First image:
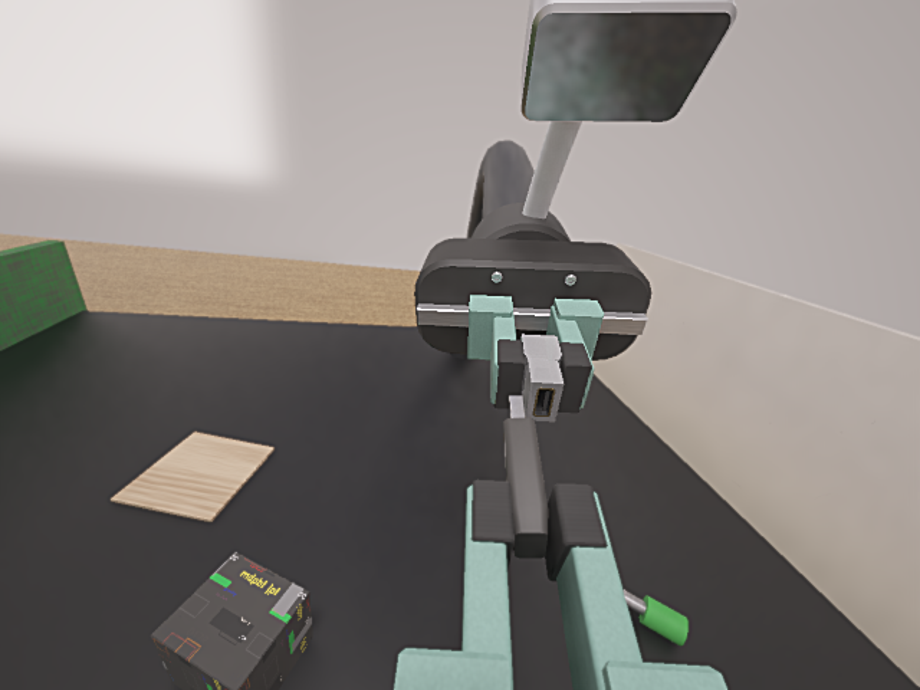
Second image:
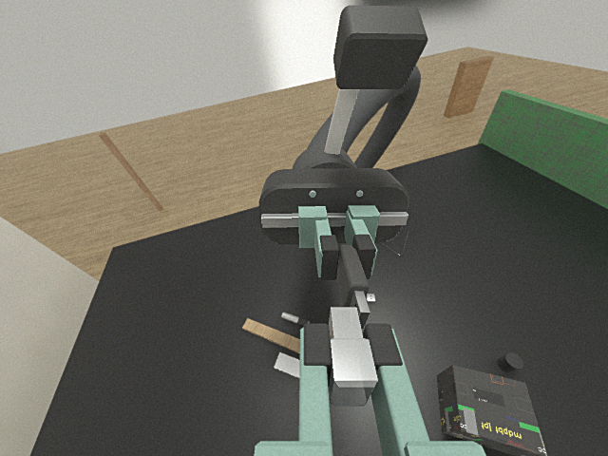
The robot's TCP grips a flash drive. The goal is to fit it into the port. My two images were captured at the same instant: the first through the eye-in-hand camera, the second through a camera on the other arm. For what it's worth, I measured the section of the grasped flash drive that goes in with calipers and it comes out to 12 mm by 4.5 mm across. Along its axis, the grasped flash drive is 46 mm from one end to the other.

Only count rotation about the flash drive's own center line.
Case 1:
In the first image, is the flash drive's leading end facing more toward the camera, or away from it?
Away
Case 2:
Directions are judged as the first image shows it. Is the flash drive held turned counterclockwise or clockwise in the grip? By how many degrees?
Counterclockwise, 6.0°
